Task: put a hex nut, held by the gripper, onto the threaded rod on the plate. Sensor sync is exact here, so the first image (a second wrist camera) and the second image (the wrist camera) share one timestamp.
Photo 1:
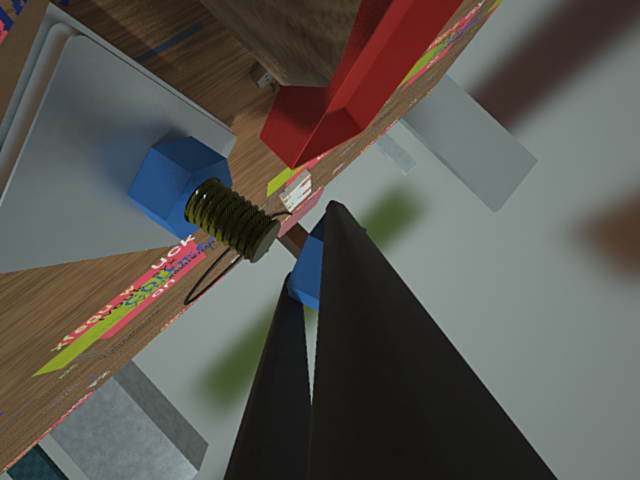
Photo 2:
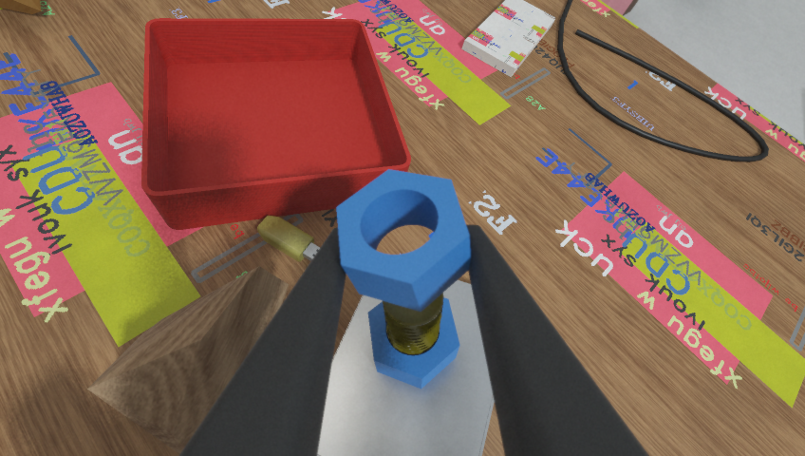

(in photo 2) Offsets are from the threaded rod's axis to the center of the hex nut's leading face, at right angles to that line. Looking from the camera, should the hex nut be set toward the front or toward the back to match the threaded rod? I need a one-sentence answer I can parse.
It should be set toward the front.
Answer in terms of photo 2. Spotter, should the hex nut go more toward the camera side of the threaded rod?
Yes
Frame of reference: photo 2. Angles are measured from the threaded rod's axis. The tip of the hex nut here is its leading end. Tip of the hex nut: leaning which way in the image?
Right
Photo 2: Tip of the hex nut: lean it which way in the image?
Left
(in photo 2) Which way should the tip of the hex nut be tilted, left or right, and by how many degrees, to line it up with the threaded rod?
Left, 9 degrees
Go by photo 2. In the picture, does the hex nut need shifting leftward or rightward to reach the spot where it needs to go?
It needs shifting rightward.
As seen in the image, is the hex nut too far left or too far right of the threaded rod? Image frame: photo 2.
Too far left
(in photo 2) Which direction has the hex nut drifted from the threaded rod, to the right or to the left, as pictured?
It has drifted to the left.
